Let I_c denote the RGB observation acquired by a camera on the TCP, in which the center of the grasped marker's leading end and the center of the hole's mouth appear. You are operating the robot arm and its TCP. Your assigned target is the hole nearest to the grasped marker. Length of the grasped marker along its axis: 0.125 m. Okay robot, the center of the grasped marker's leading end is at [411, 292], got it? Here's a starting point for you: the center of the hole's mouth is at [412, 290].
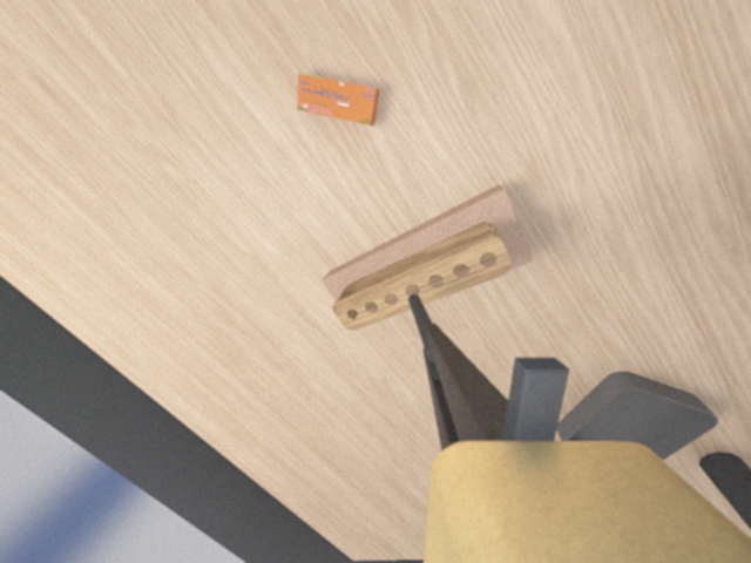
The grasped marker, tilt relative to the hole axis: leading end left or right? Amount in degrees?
Left, 11°
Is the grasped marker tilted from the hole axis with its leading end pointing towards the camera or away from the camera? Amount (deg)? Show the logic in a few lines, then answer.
Leading end at [411, 292]
50 mm back along its center line: [418, 310]
If it were straight, that would be at [404, 320]
The difference has a component of 11.4 px towards the camera
At about 0.93 px/mm, that's 11.4 / 0.93 = 12.3 mm
Its rear end leans asin(12.3 / 50) = 14° that way, so its leading end points away from the camera
So: Away, 14°
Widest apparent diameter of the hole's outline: 14 px
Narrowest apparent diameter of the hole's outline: 12 px
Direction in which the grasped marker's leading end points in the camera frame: [0.00, -0.27, 0.96]
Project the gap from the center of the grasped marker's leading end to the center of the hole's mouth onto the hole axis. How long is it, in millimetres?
Unclear at this size: about 0 to 14 mm. A closer look would help.
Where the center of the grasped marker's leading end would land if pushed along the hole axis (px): [412, 289]
